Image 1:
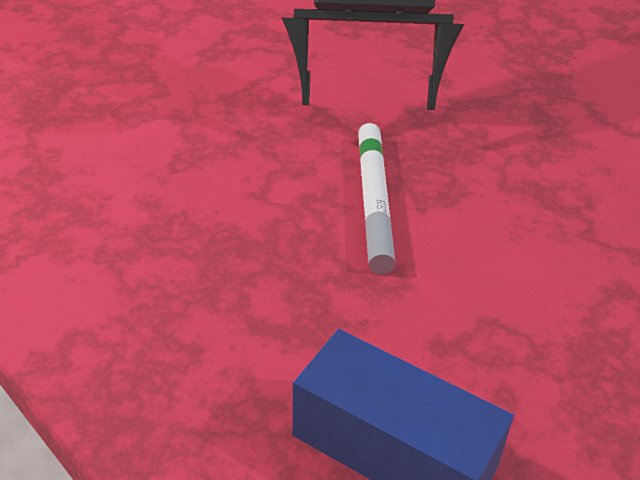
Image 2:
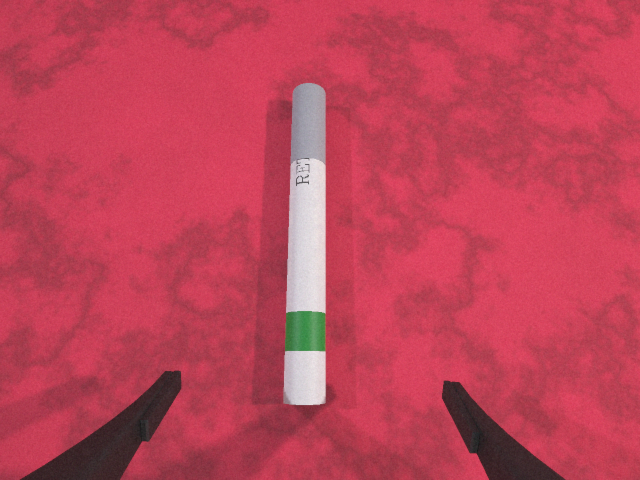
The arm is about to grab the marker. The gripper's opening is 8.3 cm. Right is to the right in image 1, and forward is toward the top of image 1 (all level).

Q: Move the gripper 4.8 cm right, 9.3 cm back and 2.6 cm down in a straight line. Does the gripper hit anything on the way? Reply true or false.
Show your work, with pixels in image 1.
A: Path of the gripper's tip: (368, 107) to (447, 223)
Height above the table: 3.5 cm to 0.9 cm
After 8.8 cm, a finger hits the marker at (367, 195).
Answer: true
